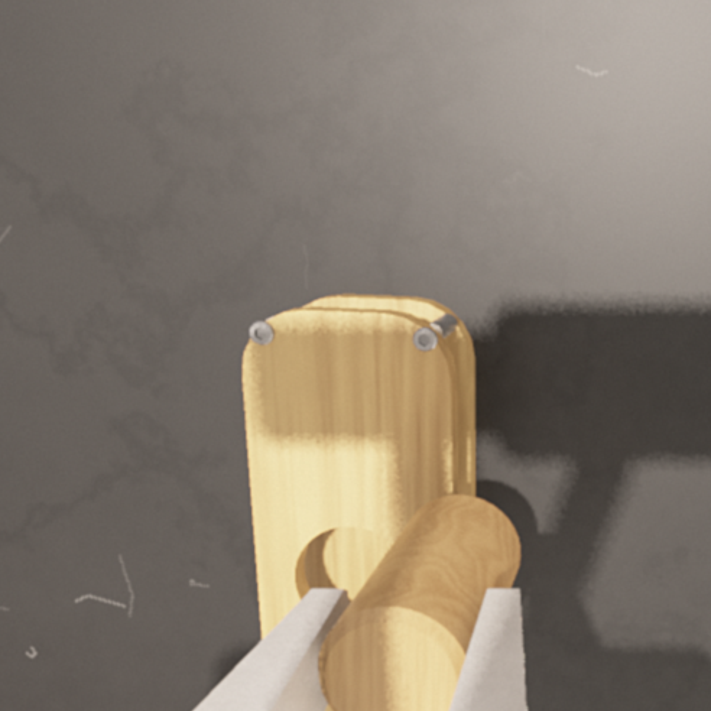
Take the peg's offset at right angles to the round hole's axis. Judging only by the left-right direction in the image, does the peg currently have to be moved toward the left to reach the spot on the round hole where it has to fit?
Yes

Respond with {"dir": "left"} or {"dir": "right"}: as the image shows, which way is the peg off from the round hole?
{"dir": "right"}

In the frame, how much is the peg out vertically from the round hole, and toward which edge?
12.7 mm, toward the top edge

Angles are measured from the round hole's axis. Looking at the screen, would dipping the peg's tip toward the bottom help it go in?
Yes

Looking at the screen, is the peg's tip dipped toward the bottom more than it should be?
No

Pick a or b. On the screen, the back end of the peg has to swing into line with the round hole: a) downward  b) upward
b
